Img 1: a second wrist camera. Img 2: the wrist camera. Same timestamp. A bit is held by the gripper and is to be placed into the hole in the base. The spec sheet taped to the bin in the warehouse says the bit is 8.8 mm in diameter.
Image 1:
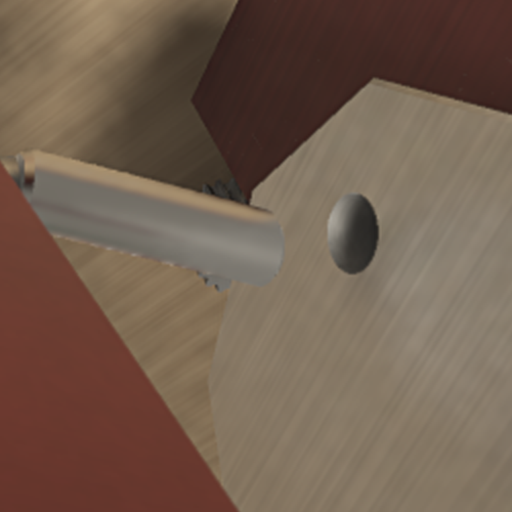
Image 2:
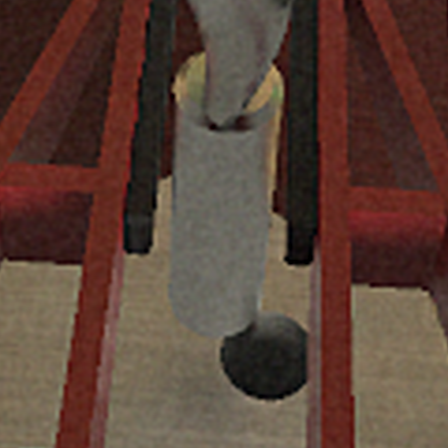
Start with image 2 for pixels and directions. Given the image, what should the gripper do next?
Move the bit 5.5 mm right and 0.5 mm toward the camera. Then slide it straight in.
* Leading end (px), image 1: [267, 248]
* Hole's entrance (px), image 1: [352, 232]
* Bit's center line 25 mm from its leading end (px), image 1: [71, 199]
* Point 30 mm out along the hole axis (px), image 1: [115, 172]
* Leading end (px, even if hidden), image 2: [215, 298]
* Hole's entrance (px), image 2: [267, 354]
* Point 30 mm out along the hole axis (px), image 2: [288, 170]
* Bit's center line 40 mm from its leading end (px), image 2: [233, 16]
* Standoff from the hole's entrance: 8.1 mm
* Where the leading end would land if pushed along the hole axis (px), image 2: [212, 343]
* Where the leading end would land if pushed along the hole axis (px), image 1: [328, 264]

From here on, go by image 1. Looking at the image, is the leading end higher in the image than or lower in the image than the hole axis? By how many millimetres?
Lower, 4.1 mm
